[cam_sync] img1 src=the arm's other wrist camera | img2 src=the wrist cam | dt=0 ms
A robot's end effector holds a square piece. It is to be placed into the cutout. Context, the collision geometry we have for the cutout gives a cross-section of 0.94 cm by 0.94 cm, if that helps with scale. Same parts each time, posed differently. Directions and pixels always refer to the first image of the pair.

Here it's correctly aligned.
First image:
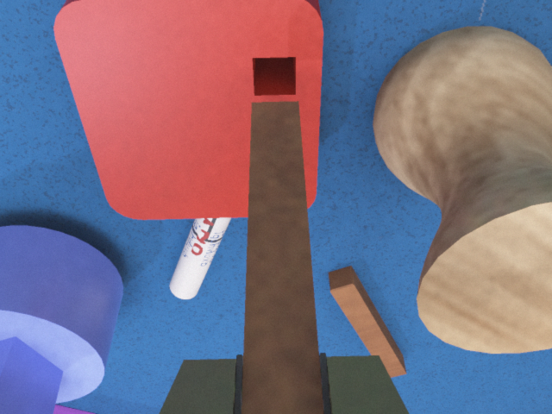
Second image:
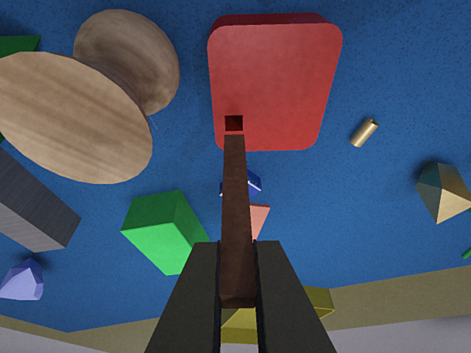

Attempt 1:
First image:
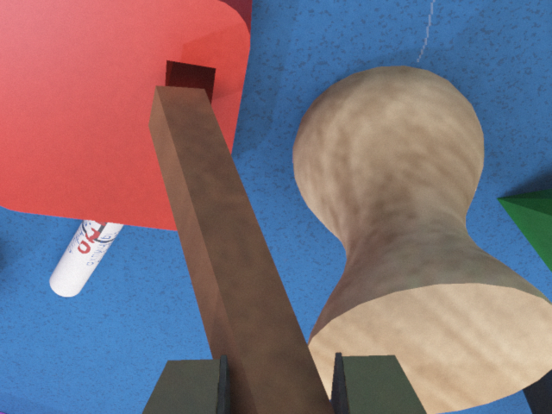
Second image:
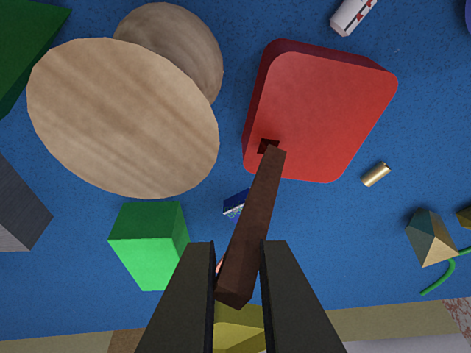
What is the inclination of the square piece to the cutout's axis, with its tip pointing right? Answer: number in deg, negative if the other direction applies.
-18
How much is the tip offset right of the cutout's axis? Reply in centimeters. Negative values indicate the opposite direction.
-0.18
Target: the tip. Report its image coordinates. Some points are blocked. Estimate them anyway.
[175, 105]

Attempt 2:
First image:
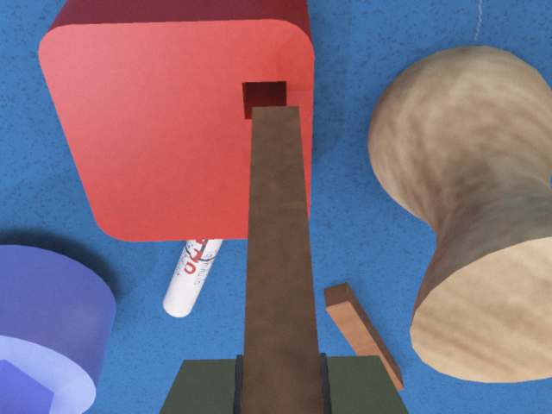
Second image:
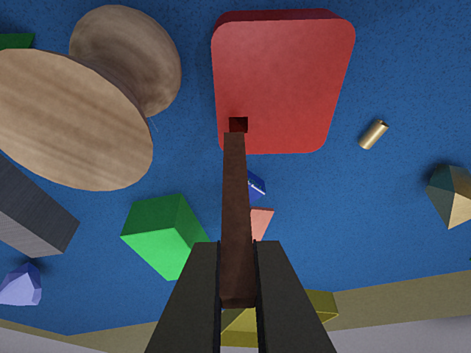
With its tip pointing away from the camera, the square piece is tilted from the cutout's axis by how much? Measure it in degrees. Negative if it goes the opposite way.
1
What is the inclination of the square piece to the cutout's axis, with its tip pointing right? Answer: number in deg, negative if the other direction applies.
0
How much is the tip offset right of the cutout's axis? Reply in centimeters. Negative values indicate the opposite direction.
0.23
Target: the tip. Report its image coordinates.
[276, 124]
